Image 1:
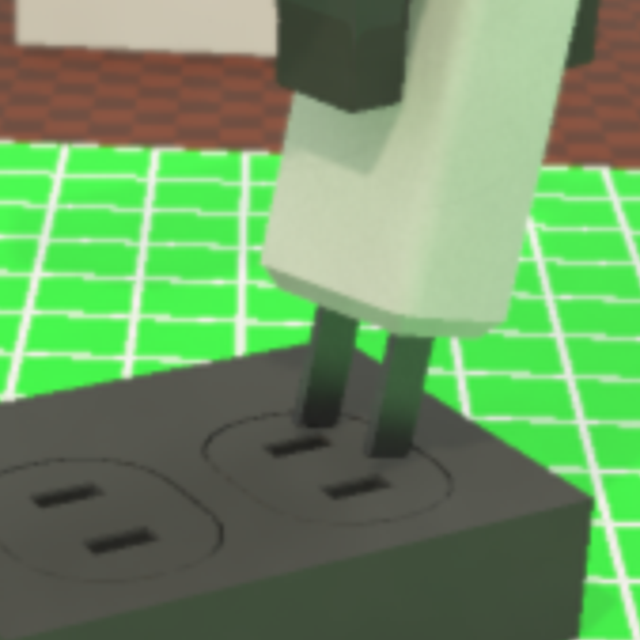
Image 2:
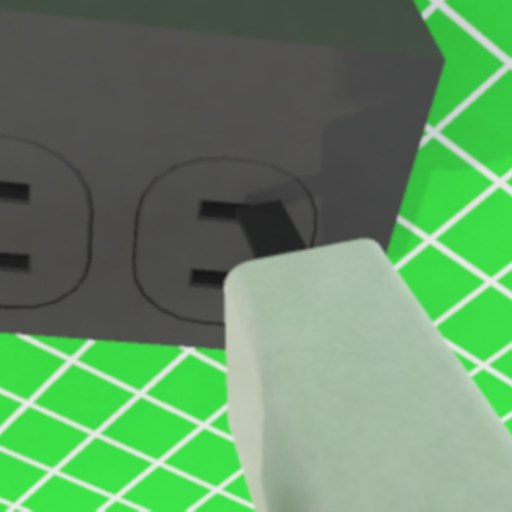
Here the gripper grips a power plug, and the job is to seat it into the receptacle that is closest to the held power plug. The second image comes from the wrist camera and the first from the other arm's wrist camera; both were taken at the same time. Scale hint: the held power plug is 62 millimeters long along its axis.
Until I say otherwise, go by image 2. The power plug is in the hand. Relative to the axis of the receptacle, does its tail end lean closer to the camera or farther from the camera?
closer
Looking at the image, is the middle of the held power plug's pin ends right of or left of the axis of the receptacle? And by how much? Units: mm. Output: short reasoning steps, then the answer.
Tip at [257, 244], receptacle at [223, 247]
Gap along the axis ≈ 1.3 mm
Pushed straight in, it lands at [257, 237]
Its miss has a component of 34.1 px right
Scale that way ≈ 7.1 px/mm
Offset = 34.1 / 7.1 = 4.8 mm
So: right, 4.8 mm
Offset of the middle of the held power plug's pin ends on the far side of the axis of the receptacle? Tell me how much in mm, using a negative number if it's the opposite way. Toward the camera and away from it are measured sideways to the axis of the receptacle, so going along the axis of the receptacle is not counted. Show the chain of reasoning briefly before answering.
Image 2: tip at [257, 244], receptacle at [223, 247]
Image 1: tip at [348, 441], receptacle at [326, 465]
Let g be the gap along the axis, d the offset away from image 2's camera, and s the offset to the right in image 2
s ≈ 4.8 mm
In image 2 it looks -0.4 mm out along the axis: 0.68 g + 0.73 d - 0.02 s = -0.4
In image 1 it looks 3.0 mm out along the axis: 0.91 g - 0.31 d + 0.29 s = 3.0
Solving: g = 1.2 mm, d = -1.6 mm
So: -1.6
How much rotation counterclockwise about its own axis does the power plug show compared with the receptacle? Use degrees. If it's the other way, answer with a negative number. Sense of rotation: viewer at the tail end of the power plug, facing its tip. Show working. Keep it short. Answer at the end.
Across its tip, its midline runs from [235, 248] to [279, 240]
Matched to the receptacle, that would run from [235, 245] to [278, 242]
So it's rolled about 8° counterclockwise
So: 8
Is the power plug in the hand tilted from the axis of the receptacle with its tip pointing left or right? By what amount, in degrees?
left, 15°
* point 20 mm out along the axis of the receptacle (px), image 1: [336, 307]
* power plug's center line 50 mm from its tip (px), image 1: [439, 22]
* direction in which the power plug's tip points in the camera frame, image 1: [-0.20, 0.95, 0.22]
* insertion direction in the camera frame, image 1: [-0.05, 0.90, 0.43]
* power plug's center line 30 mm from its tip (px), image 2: [341, 422]
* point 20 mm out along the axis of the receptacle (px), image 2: [222, 365]
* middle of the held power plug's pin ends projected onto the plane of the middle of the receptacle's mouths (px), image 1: [348, 451]
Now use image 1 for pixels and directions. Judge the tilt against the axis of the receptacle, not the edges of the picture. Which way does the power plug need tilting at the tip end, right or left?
Right
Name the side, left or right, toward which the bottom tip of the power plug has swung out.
left
